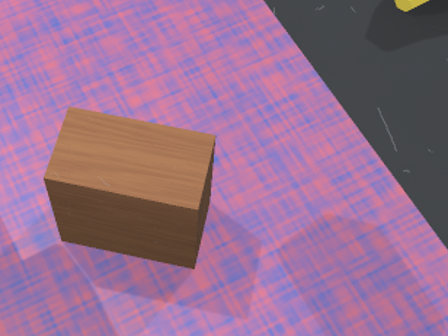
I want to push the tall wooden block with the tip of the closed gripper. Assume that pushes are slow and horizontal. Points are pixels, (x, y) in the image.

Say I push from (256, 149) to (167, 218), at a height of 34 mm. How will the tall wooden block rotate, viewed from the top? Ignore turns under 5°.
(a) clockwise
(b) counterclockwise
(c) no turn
a
